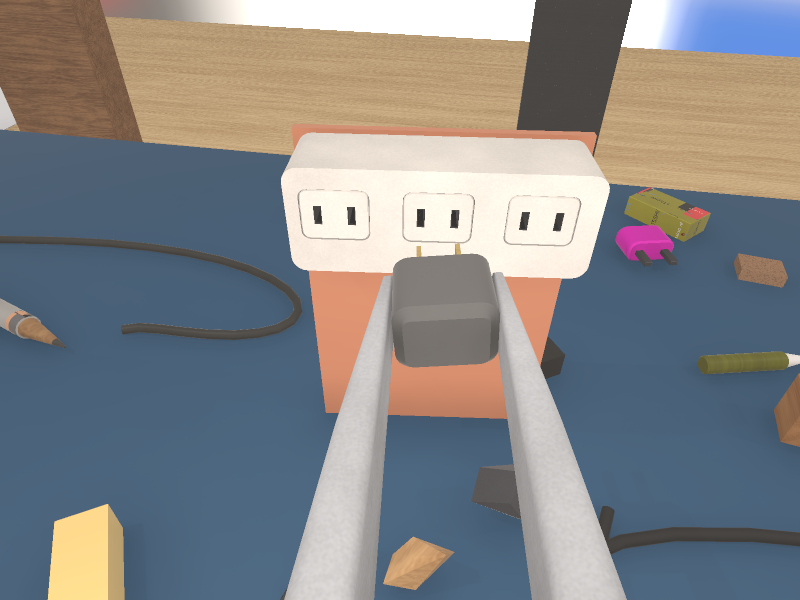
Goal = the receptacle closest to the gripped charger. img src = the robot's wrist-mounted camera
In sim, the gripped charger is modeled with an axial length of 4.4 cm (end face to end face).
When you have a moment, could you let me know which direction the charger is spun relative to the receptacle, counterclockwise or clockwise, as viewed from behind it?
Counterclockwise

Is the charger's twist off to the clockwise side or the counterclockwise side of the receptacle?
counterclockwise

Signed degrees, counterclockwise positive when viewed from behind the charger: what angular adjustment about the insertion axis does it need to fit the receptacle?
-5

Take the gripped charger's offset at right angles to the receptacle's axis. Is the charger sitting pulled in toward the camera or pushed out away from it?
Pulled in toward the camera, 3 mm.

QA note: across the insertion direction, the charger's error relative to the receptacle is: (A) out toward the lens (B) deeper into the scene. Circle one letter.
A

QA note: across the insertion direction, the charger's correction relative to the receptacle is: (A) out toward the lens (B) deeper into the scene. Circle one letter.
B

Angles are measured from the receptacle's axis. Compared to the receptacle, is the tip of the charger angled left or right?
Left.
